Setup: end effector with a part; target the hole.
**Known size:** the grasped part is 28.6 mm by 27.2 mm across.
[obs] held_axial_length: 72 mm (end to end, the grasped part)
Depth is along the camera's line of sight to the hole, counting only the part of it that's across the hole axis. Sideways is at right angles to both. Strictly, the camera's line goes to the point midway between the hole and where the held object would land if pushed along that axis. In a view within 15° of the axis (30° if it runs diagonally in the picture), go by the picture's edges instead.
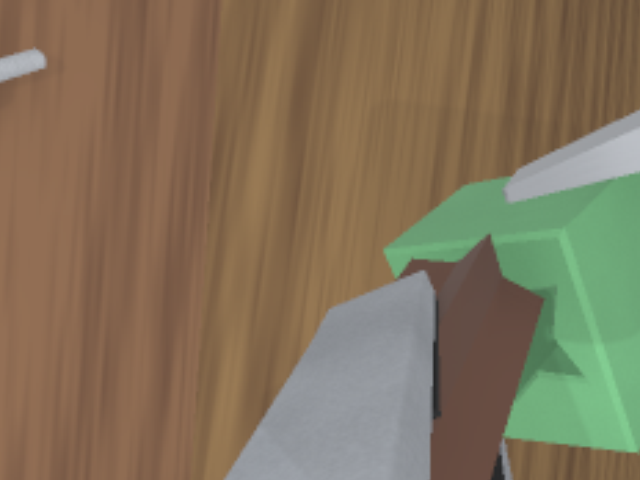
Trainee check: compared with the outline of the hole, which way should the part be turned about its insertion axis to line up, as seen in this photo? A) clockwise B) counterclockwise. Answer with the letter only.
A

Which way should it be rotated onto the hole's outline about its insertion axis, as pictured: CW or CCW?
CW

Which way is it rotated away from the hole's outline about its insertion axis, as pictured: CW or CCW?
CCW

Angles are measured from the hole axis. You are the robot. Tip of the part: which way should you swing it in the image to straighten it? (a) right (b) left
a

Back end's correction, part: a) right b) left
b

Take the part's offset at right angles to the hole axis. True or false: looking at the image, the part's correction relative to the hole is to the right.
True

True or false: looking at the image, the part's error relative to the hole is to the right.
False

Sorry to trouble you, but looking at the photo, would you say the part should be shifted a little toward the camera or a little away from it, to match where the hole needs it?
away

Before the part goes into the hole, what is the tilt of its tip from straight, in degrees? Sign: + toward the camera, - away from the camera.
-21°

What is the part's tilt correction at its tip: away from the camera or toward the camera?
The tip needs 21° toward the camera.

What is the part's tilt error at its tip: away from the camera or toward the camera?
The tip is off by 21° away from the camera.
